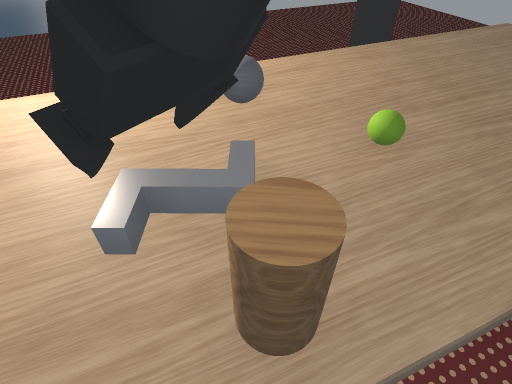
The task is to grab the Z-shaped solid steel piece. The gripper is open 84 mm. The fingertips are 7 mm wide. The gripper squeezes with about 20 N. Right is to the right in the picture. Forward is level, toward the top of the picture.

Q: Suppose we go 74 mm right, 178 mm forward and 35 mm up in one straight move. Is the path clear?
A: Yes.
